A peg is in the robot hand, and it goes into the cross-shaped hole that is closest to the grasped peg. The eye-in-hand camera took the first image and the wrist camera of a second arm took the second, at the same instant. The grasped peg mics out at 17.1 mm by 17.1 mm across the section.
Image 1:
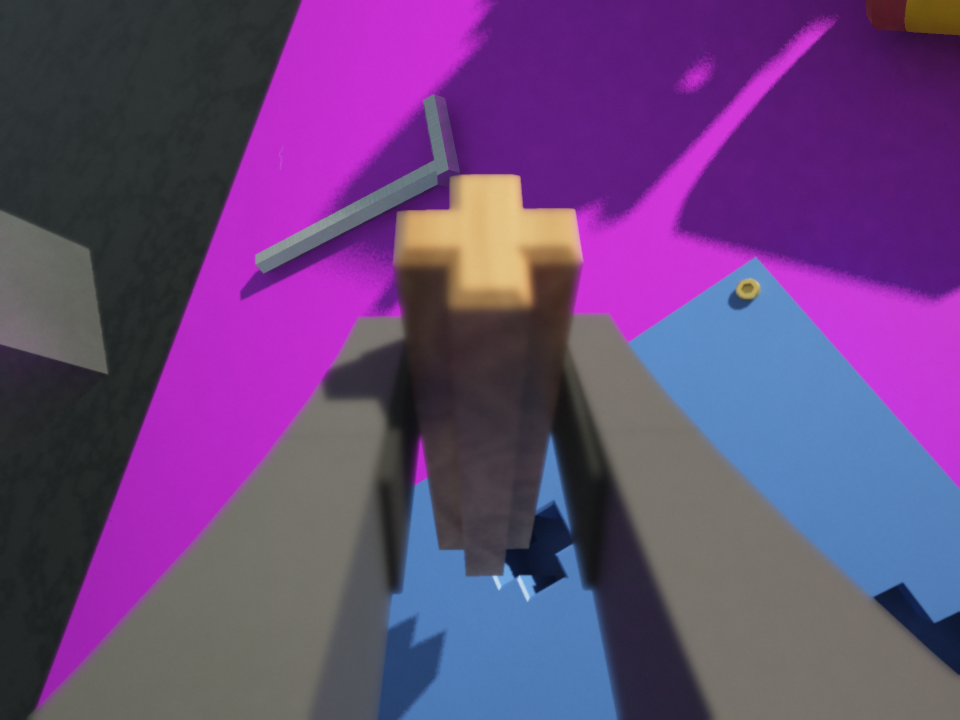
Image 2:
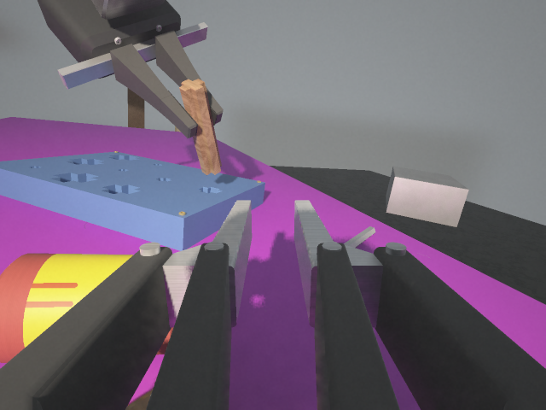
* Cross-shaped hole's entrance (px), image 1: (526, 544)
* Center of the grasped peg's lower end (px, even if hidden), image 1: (483, 533)
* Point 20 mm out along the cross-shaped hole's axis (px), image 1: (484, 540)
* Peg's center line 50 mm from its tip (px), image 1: (485, 399)
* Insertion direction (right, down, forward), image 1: [0.47, 0.29, 0.84]
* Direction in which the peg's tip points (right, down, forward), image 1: [0.00, 0.57, 0.82]
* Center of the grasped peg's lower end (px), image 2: (212, 169)
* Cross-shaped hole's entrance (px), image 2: (209, 189)
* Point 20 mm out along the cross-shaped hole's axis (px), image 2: (210, 168)
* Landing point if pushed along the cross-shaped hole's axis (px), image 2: (210, 190)
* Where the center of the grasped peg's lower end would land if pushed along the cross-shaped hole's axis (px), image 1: (523, 538)
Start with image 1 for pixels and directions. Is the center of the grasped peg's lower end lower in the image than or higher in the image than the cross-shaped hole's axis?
Higher
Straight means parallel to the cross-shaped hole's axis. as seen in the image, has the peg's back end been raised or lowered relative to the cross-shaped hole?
it's been raised.
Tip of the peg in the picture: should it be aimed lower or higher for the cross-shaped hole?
higher
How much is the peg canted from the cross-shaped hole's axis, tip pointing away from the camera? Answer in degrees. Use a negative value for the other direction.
26
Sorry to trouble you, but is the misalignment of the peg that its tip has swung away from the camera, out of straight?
Yes
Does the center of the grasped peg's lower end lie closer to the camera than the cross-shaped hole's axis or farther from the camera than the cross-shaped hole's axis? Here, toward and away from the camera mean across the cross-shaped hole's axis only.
Farther
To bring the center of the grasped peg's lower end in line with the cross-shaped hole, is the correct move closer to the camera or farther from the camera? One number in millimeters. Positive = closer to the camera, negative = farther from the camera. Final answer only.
0.8
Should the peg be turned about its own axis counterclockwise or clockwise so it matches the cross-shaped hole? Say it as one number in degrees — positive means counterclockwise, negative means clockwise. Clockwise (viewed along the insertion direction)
22
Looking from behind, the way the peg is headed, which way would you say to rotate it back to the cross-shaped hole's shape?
Counterclockwise.
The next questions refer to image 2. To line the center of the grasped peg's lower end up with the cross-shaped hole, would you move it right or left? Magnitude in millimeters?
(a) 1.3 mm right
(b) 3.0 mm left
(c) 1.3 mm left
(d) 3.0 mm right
c
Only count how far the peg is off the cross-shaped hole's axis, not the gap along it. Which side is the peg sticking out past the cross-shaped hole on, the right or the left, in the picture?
right
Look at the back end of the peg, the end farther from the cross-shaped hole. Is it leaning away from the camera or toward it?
Toward it
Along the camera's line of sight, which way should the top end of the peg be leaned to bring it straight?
Away from the camera
